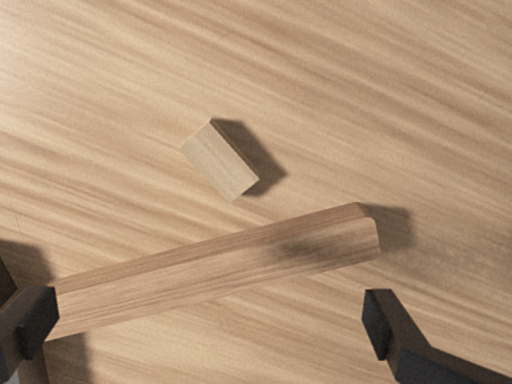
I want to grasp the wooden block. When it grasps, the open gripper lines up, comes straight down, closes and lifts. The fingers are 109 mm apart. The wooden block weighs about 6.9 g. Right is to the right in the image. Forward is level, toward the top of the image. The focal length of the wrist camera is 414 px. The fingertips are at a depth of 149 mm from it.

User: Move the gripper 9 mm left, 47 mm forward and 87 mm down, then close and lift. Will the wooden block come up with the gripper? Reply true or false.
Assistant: false
